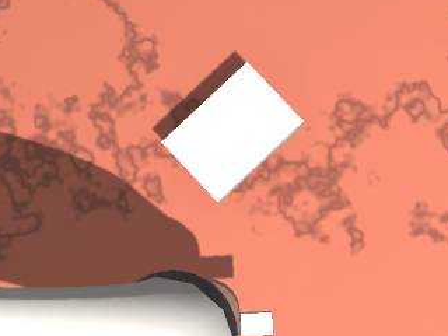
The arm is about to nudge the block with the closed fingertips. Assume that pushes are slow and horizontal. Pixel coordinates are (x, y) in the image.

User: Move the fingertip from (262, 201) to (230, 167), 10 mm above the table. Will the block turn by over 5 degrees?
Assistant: Yes.
